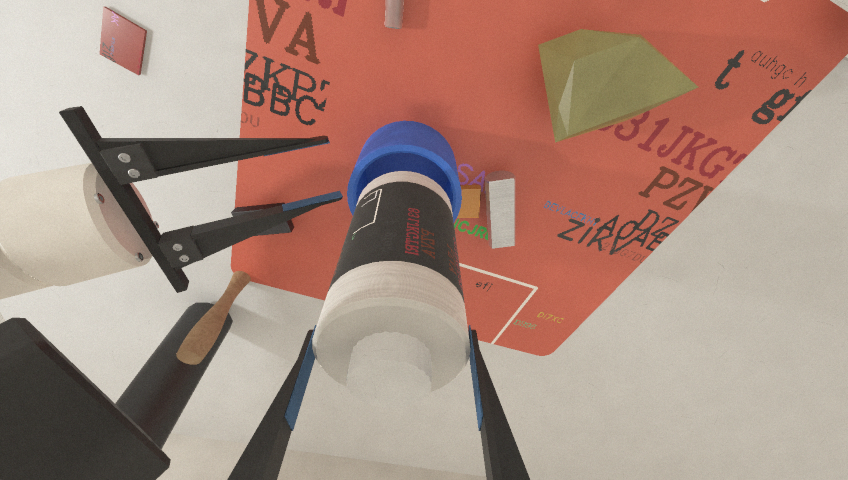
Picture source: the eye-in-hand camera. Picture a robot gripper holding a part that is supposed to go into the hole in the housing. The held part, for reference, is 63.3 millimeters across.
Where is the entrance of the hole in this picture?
(404, 200)
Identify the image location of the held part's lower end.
(404, 213)
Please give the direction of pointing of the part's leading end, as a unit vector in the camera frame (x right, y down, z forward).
[0.00, -0.58, 0.81]
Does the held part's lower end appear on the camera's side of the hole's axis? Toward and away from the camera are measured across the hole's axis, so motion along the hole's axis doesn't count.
no
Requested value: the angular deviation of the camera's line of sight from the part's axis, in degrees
31.2°
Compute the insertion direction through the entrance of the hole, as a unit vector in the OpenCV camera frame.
[0.00, -0.58, 0.81]
